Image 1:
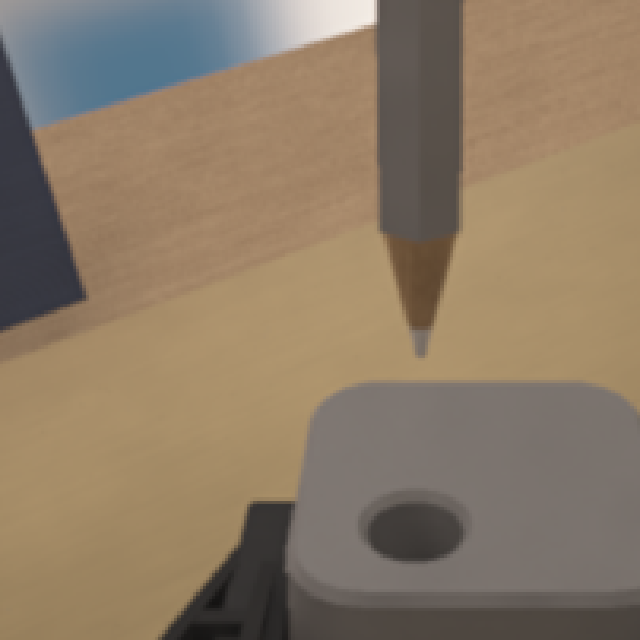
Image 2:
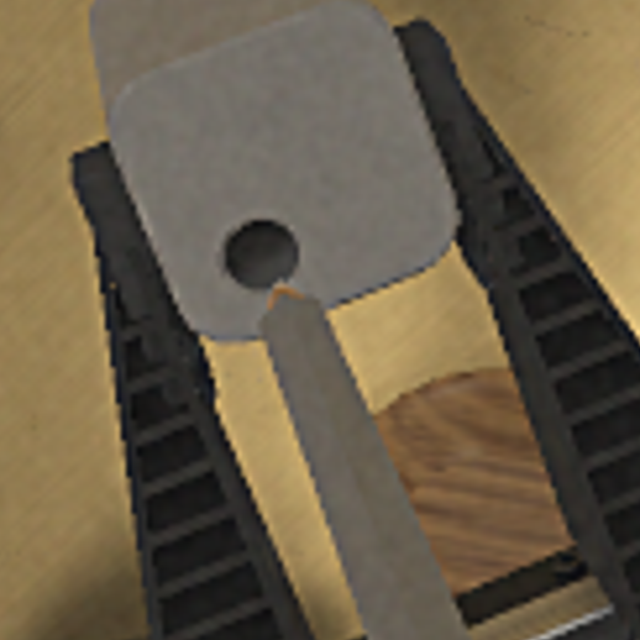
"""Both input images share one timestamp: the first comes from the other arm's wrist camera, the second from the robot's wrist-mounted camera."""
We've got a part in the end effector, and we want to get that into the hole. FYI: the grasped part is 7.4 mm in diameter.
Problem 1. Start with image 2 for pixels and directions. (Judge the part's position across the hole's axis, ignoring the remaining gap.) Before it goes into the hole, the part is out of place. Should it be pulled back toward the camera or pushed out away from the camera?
Pushed out
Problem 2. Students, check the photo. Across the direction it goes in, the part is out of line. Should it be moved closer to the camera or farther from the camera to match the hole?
Farther
